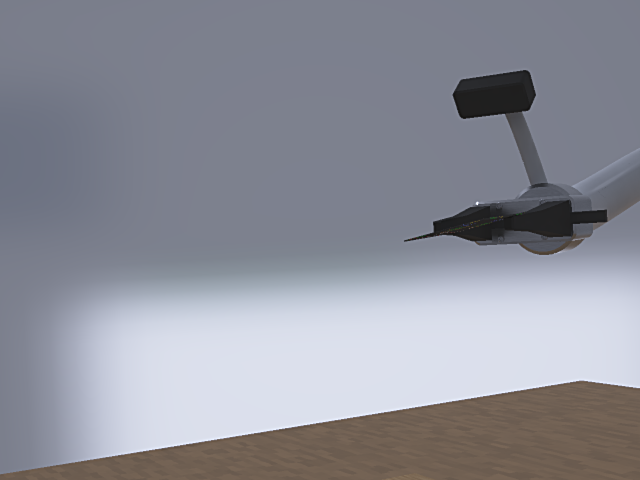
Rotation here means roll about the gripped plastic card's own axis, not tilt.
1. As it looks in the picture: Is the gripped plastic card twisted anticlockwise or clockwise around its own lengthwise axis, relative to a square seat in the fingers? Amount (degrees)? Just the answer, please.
anticlockwise, 11.1 degrees
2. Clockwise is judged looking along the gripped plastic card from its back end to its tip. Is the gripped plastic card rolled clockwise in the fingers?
yes
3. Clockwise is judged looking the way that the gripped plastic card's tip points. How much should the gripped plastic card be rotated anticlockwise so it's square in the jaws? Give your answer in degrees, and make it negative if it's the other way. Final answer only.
11.1
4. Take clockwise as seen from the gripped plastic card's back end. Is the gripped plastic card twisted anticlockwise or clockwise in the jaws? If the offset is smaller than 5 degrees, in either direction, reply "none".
clockwise
